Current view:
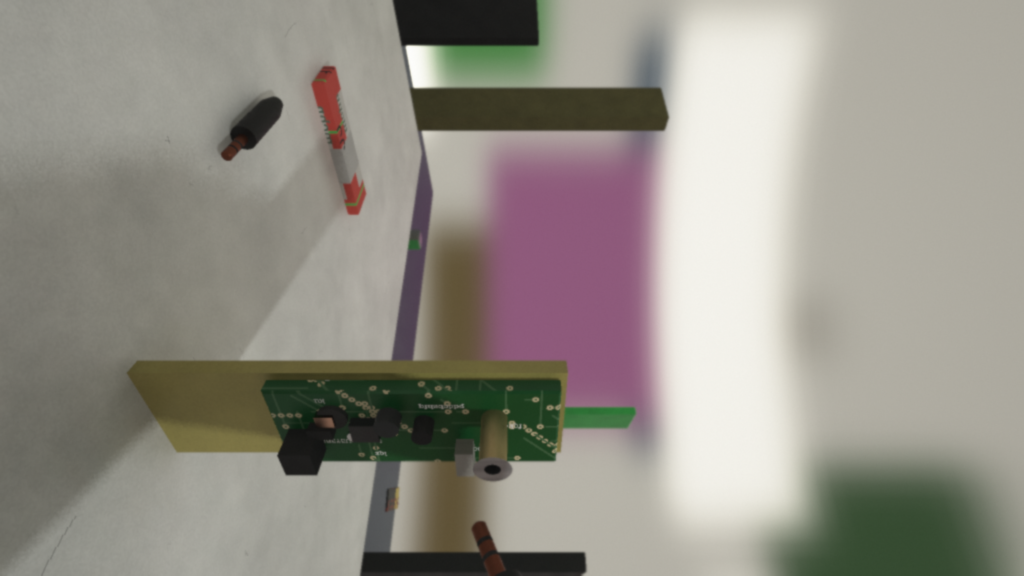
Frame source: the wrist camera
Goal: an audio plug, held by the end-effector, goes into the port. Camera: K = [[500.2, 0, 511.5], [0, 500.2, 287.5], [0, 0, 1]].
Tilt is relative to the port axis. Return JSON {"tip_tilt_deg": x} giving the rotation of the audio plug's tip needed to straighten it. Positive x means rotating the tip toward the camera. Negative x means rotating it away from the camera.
{"tip_tilt_deg": 6}
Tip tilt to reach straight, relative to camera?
6° toward the camera.
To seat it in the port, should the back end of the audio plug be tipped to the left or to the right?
left
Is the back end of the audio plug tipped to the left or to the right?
right
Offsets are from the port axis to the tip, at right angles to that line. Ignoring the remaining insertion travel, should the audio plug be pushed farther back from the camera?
No.
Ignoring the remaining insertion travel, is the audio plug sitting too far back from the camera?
Yes.
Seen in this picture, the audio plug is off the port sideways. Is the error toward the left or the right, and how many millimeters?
Toward the left, 3 mm
